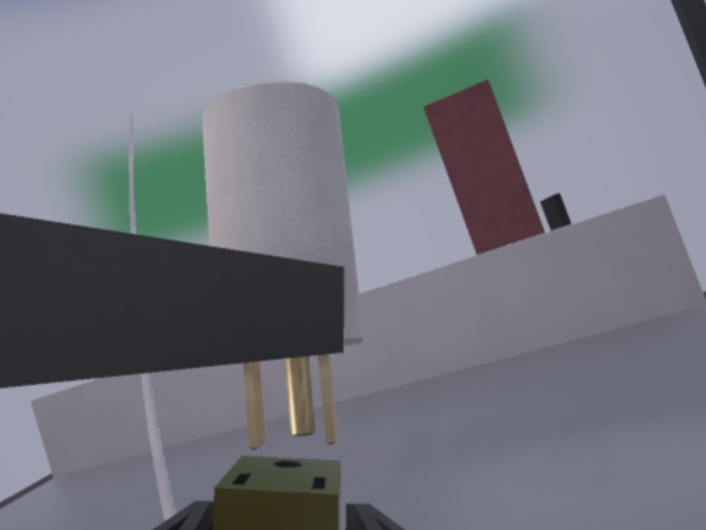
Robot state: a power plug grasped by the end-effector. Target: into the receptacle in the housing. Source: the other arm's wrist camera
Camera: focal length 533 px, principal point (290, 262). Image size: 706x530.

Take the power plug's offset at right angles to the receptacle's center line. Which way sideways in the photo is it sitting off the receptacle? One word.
right
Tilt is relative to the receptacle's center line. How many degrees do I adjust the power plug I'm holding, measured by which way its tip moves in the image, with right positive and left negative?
-6°
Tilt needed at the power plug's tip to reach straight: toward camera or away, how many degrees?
Away, 4°
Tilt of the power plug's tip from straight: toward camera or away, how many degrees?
Toward, 4°
